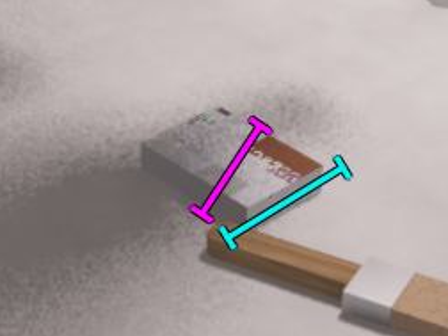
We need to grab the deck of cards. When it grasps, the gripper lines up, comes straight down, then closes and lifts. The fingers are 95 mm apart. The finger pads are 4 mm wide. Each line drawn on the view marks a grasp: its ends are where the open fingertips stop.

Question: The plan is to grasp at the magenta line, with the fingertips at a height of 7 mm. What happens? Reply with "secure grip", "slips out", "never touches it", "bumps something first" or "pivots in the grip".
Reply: secure grip
